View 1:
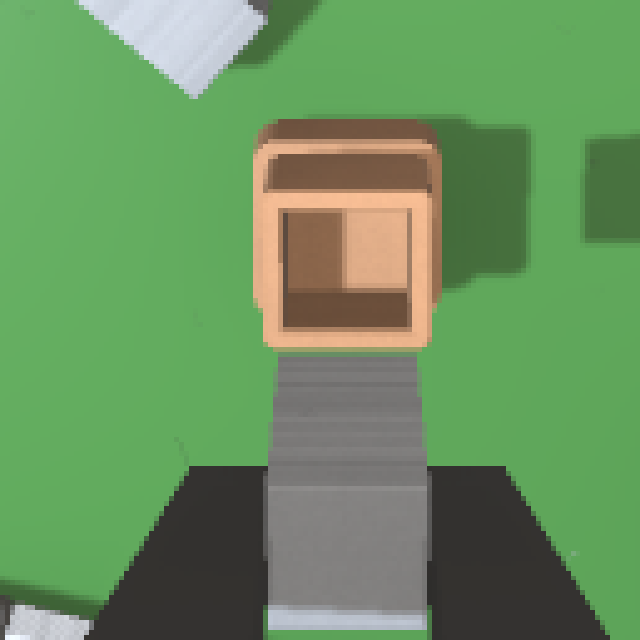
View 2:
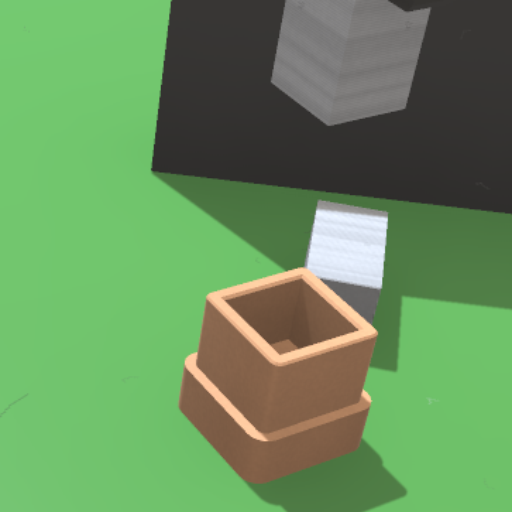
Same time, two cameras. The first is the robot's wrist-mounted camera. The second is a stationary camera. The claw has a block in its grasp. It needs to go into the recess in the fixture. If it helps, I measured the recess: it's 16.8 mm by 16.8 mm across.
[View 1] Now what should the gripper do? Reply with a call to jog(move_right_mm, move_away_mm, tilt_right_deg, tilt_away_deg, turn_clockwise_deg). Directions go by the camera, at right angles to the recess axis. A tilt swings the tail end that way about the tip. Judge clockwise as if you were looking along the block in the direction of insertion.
jog(0.0, -0.1, 0, 0, 0)
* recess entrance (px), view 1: x=347, y=271
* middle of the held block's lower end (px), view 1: x=347, y=415
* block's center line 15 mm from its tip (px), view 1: x=347, y=484
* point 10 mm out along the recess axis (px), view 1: x=347, y=301
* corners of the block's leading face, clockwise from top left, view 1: x=278, y=352, x=416, y=352, x=414, y=477, x=279, y=477
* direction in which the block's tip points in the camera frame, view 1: [0.00, -0.26, 0.97]
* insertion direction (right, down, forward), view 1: [0.00, -0.27, 0.96]
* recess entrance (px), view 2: x=291, y=312
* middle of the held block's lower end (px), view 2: x=337, y=96
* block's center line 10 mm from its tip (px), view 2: x=350, y=34
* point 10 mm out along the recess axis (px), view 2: x=301, y=264
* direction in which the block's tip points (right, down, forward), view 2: [-0.07, 0.75, 0.65]
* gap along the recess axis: 40.9 mm
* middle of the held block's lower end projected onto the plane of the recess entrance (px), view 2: x=291, y=313
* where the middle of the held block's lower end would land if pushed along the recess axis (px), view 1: x=347, y=272
